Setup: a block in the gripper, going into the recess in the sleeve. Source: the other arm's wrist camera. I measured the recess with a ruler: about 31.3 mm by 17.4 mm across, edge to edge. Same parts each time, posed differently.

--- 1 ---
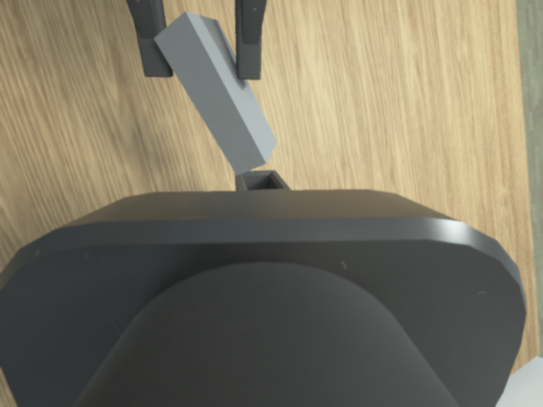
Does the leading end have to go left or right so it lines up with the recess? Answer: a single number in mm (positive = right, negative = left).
+1
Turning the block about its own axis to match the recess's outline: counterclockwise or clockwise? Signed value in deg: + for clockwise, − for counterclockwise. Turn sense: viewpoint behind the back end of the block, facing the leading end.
-24
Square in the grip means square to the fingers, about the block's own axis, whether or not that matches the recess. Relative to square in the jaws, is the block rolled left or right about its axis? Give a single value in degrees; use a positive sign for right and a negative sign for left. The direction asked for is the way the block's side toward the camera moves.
-25
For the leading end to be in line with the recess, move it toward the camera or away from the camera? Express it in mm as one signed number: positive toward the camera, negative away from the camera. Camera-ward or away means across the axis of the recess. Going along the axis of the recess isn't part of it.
-10
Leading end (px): (258, 157)
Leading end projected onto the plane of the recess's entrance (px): (258, 185)
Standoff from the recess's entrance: 15 mm

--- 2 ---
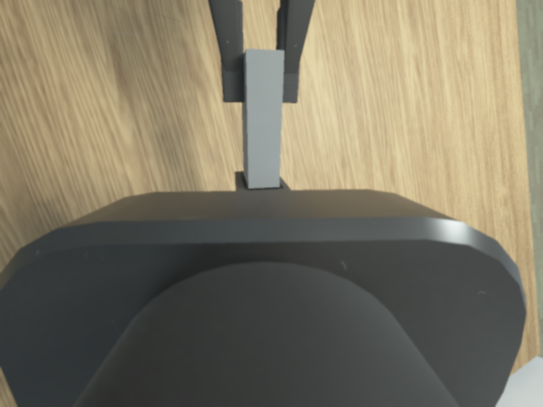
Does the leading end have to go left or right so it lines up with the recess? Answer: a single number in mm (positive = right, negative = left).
0
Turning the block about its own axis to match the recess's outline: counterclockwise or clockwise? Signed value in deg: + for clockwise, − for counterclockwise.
0
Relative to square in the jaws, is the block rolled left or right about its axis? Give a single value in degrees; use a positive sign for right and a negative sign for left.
0
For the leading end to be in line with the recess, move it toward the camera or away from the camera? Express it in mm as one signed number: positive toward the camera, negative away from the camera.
0
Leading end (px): (259, 179)
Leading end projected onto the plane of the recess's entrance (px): (259, 179)
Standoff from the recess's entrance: 0 mm

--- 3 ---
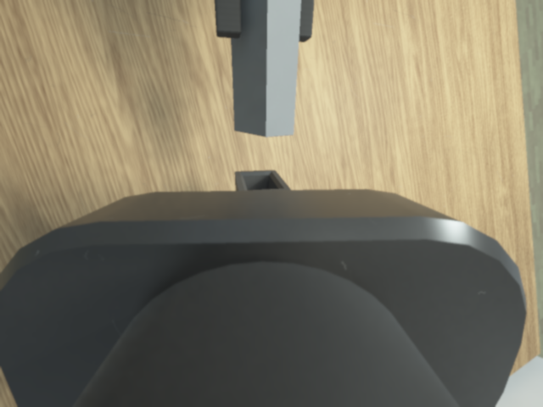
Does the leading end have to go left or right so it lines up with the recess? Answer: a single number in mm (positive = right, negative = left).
-1
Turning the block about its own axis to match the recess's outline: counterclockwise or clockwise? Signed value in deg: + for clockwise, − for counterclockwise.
+25
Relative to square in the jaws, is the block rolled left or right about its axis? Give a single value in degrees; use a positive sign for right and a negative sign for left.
+25
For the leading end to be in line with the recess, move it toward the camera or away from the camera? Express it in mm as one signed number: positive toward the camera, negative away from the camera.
-6
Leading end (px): (262, 132)
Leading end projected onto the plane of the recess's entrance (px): (261, 182)
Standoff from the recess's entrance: 27 mm
